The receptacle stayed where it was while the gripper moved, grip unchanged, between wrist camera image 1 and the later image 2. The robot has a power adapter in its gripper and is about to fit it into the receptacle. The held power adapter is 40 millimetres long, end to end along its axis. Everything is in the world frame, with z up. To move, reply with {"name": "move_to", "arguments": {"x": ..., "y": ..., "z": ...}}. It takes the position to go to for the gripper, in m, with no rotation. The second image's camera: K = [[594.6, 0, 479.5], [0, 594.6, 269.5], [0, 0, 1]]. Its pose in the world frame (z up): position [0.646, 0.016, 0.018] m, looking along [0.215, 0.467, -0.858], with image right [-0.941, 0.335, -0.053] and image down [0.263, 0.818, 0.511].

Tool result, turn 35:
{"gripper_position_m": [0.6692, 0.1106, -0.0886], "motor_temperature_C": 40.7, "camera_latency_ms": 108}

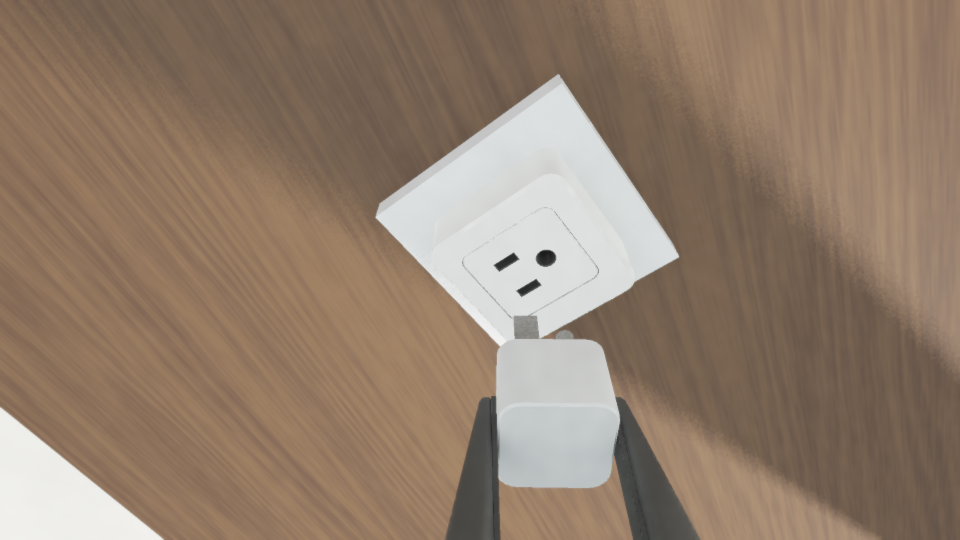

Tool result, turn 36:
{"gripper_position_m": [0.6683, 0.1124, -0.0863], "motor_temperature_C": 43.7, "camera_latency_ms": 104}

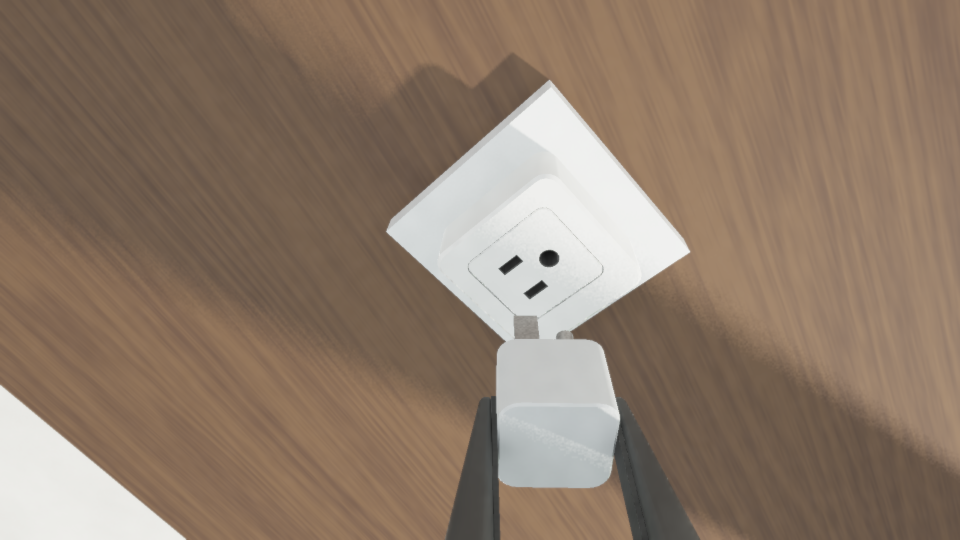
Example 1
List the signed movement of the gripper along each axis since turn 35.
[-0.0009, 0.0018, 0.0023]

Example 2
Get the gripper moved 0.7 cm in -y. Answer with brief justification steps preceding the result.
Now at [0.6683, 0.1124, -0.0863]
Move by [0.0000, -0.0070, 0.0000]
x: 0.6683 + 0.0000 = 0.6683
y: 0.1124 - 0.0070 = 0.1054
z: -0.0863 + 0.0000 = -0.0863
So: {"name": "move_to", "arguments": {"x": 0.6683, "y": 0.1054, "z": -0.0863}}
